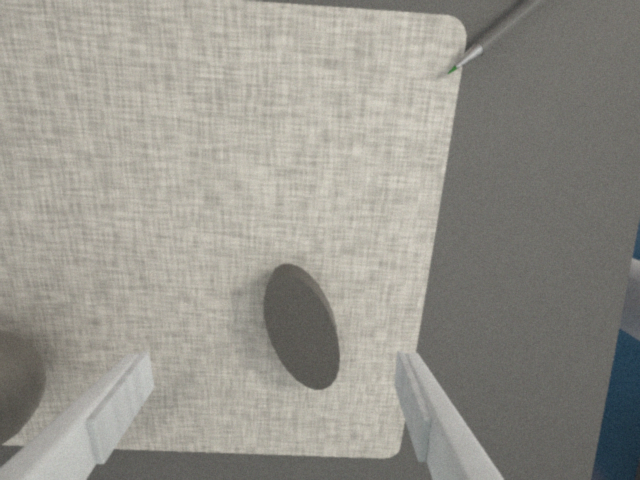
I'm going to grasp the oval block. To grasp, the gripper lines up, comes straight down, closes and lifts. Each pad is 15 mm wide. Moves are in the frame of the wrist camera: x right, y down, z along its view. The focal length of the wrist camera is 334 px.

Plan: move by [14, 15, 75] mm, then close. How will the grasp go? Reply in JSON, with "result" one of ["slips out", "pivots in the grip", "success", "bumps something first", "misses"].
{"result": "success"}
